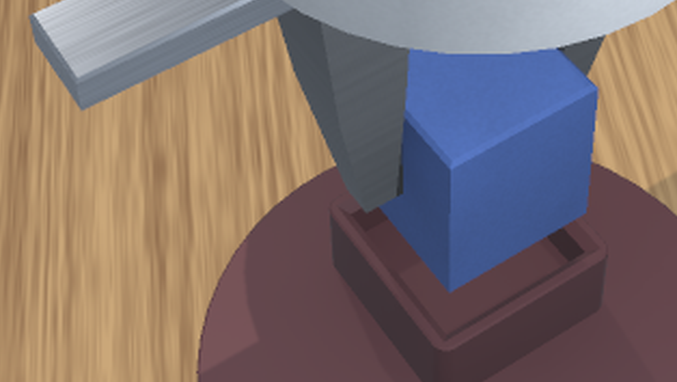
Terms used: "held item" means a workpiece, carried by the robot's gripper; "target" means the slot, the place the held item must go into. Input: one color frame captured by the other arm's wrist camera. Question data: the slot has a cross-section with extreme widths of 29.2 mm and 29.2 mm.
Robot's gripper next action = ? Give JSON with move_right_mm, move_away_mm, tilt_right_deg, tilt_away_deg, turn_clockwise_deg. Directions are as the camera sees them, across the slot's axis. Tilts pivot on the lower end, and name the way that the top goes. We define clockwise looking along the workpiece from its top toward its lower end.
{"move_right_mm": -0.2, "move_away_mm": -0.2, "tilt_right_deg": 0, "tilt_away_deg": 0, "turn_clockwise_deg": 0}

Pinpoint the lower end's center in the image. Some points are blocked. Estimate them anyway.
(468, 197)

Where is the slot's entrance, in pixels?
(466, 226)

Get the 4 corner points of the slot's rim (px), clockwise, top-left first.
(350, 207), (484, 134), (586, 246), (446, 328)

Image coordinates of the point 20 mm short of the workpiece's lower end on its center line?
(470, 121)

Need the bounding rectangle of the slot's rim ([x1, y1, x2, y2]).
[350, 134, 586, 328]

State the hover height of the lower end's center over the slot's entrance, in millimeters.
8.1

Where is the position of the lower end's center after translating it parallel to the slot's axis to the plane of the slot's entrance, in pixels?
(467, 226)

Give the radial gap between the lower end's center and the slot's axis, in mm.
0.3
